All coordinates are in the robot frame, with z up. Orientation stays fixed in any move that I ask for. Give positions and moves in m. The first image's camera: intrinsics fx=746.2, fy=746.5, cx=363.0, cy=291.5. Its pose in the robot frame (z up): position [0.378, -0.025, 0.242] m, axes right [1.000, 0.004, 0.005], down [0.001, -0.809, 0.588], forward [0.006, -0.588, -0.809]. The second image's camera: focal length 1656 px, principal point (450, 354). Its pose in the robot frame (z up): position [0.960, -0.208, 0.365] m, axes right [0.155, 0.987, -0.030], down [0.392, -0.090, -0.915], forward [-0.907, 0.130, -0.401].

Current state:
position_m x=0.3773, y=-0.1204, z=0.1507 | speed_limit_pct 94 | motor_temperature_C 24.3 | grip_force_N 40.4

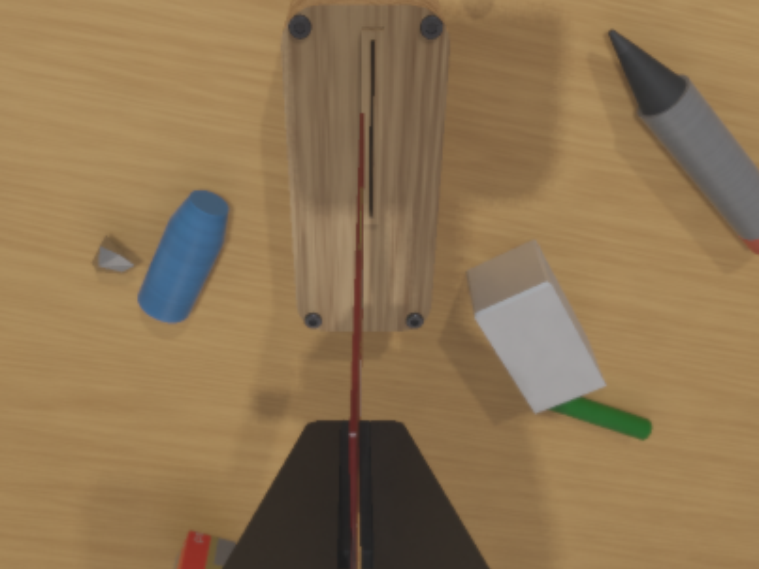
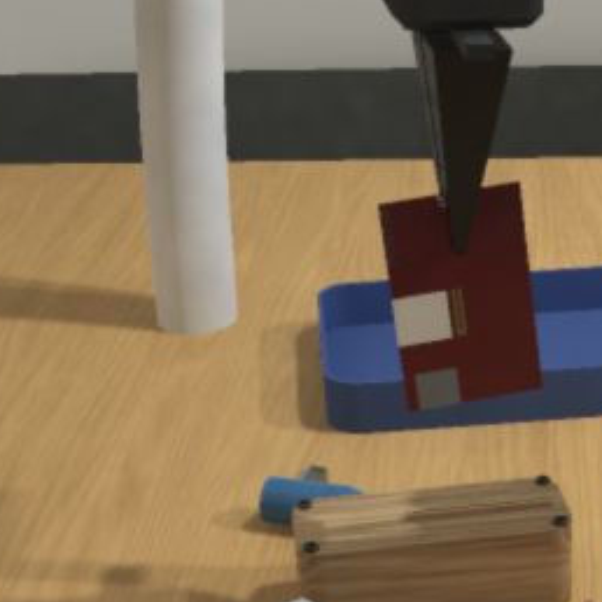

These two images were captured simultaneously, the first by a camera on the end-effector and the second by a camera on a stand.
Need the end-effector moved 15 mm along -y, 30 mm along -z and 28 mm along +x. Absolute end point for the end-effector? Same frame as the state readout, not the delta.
x=0.4053, y=-0.1354, z=0.1207
